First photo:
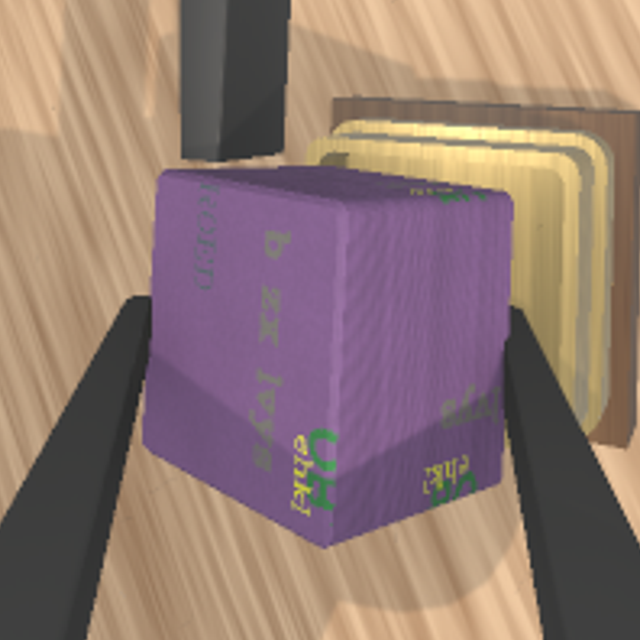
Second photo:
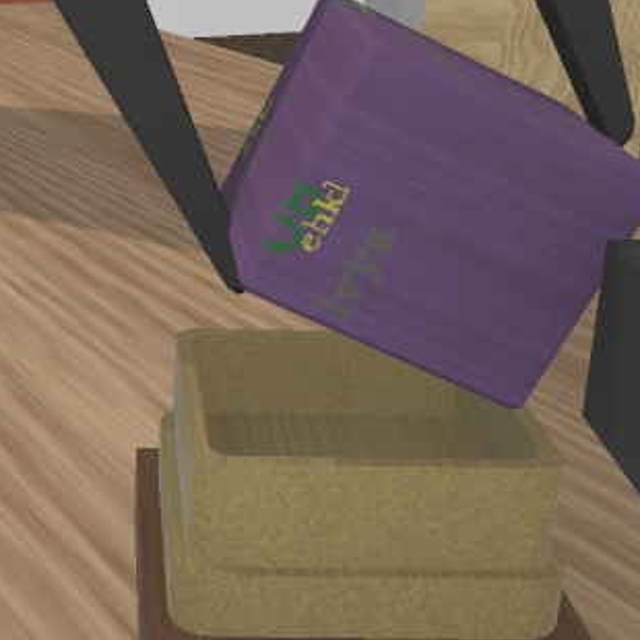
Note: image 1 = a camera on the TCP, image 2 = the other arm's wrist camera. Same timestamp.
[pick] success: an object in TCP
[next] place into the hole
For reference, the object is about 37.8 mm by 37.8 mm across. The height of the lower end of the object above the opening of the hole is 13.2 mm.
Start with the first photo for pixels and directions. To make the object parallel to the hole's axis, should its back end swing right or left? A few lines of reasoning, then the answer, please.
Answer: Leading end at (404, 309)
30 mm back along its center line: (239, 337)
If it were straight, that would be at (320, 366)
The difference has a component of 92.0 px left
At about 7.54 px/mm, that's 92.0 / 7.54 = 12.2 mm
Its back end leans asin(12.2 / 30) = 24° that way, so its leading end points right
Final answer: right

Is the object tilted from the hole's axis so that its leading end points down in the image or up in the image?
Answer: down
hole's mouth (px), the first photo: (431, 288)
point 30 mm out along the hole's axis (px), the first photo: (360, 335)
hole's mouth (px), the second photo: (350, 390)
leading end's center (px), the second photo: (356, 295)
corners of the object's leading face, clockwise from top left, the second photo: (221, 196), (446, 299), (515, 411), (242, 290)
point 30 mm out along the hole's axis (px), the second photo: (369, 168)
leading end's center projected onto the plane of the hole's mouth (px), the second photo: (348, 389)
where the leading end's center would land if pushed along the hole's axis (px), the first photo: (432, 290)

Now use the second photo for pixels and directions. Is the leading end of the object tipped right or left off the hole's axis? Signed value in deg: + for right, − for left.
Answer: -24

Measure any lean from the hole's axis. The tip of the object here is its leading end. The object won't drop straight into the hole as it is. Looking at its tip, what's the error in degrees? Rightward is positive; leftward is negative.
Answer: -24°
